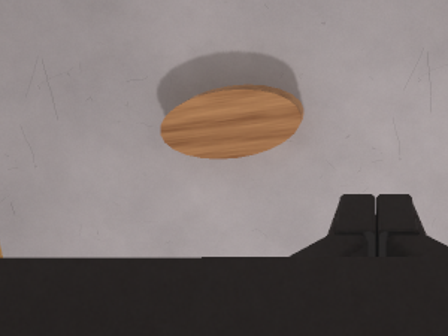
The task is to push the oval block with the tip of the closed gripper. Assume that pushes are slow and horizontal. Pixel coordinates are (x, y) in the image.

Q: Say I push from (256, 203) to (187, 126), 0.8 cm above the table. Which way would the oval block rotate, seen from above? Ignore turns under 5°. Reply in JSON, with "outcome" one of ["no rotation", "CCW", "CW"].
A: {"outcome": "CW"}
